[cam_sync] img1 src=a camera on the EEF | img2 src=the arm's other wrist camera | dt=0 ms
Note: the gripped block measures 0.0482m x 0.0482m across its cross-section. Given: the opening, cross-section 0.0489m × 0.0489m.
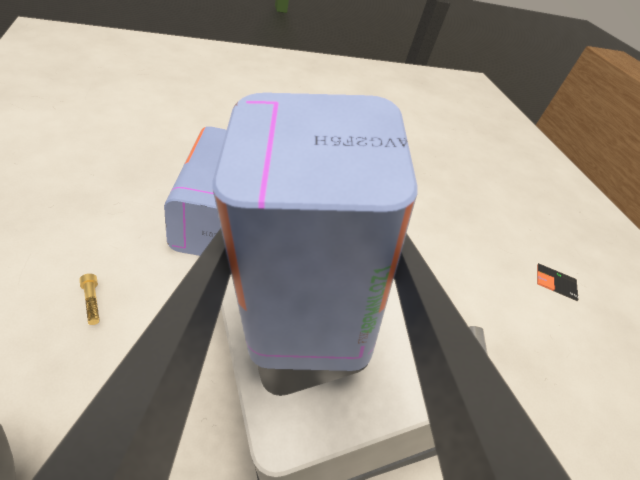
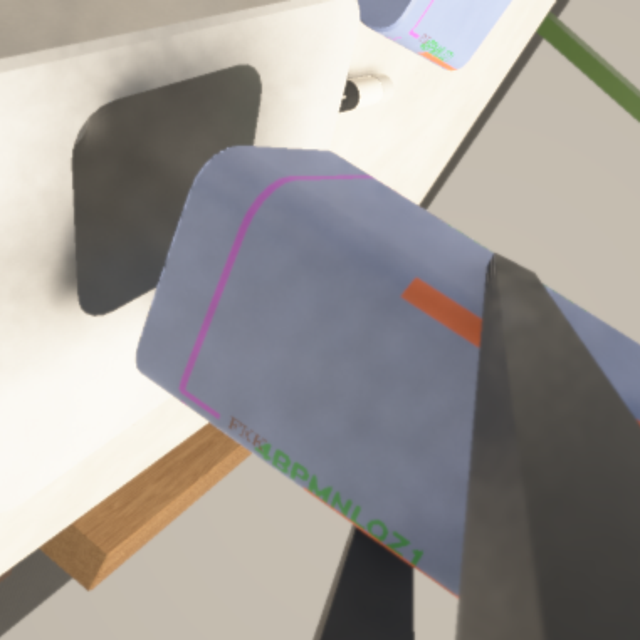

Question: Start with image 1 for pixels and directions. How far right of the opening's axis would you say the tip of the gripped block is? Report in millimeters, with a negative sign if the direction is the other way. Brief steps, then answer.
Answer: Tip at [311, 314], opening at [305, 332]
Gap along the axis ≈ 20.8 mm
Pushed straight in, it lands at [310, 338]
Its miss has a component of 5.1 px right
Scale that way ≈ 2.21 px/mm
Offset = 5.1 / 2.21 = 2.3 mm
=> +2.3
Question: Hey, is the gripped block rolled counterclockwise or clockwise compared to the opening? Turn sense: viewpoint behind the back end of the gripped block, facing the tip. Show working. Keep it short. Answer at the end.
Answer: Across its tip, its midline runs from [255, 312] to [367, 315]
Matched to the opening, that would run from [256, 329] to [363, 300]
So it's rolled about 19° clockwise
=> Clockwise
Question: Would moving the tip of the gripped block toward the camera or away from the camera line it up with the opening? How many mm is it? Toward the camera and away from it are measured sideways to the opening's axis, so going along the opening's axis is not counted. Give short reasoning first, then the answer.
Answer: Image 1: tip at [311, 314], opening at [305, 332]
Image 2: tip at [241, 256], opening at [174, 192]
Let g be the gap along the axis, d the offset away from image 1's camera, and s the offset to the right in image 1
s ≈ 2.3 mm
In image 1 it looks 7.5 mm out along the axis: 0.47 g + 0.88 d - 0.01 s = 7.5
In image 2 it looks 16.7 mm out along the axis: 0.84 g + 0.5 d + 0.22 s = 16.7
Solving: g = 20.8 mm, d = -2.6 mm
=> Away, 2.6 mm
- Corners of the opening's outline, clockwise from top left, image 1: [241, 302], [337, 277], [376, 366], [265, 401]
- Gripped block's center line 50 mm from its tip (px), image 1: [313, 234]
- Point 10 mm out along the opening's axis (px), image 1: [305, 321]
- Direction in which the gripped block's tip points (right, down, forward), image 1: [-0.02, 0.67, 0.74]
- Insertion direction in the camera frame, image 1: [-0.02, 0.67, 0.74]
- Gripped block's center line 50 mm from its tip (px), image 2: [446, 392]
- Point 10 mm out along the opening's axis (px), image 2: [211, 217]
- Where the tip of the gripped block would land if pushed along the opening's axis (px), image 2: [162, 203]
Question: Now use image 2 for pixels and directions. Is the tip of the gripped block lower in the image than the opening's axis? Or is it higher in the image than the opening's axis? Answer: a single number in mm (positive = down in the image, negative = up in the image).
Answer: +3.2
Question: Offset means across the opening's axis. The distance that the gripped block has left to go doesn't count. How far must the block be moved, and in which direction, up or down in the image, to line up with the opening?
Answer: 3.2 mm up
